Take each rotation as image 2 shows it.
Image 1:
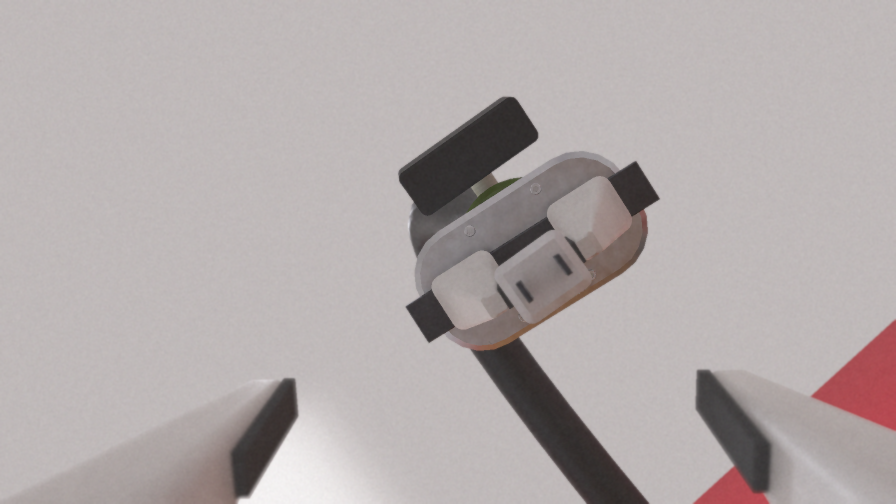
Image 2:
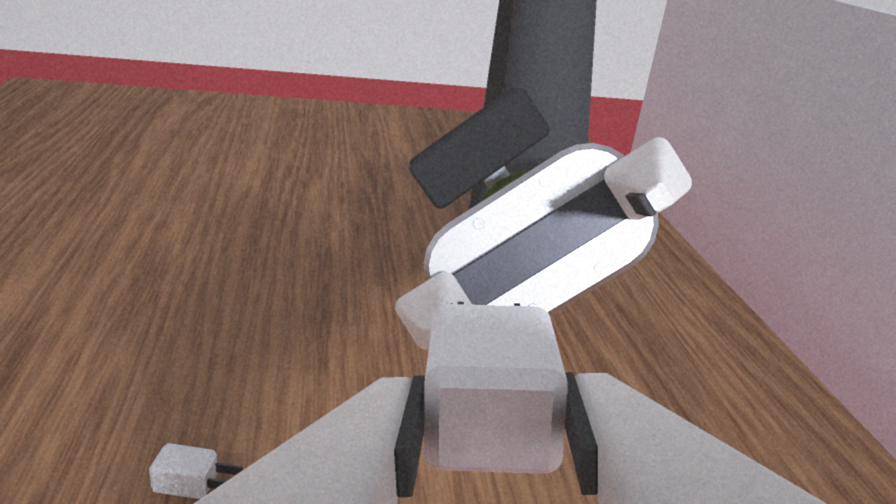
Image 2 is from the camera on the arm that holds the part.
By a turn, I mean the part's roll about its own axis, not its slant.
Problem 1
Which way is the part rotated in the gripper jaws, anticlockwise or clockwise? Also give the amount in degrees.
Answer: 3.5 degrees clockwise
